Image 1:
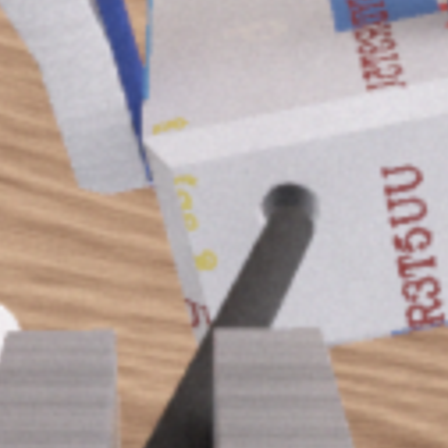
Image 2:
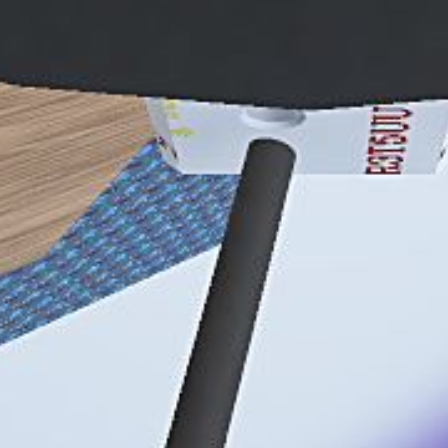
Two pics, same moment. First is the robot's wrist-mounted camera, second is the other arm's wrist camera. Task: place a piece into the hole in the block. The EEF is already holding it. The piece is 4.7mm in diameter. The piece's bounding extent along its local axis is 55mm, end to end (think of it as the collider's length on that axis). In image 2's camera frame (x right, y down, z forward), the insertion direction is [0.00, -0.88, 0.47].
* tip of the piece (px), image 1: (290, 228)
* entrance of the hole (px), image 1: (288, 209)
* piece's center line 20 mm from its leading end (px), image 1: (247, 313)
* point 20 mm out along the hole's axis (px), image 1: (301, 326)
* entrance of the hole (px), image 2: (272, 117)
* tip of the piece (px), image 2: (272, 152)
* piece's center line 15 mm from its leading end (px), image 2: (234, 296)
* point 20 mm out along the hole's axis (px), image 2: (269, 329)
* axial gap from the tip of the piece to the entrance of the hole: 0.004 m
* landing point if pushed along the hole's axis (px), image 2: (272, 117)
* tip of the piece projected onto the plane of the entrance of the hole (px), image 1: (288, 209)
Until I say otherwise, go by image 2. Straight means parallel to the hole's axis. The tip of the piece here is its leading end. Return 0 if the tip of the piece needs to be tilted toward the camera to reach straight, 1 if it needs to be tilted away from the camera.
0
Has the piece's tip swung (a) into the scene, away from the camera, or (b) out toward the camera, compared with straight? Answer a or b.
a
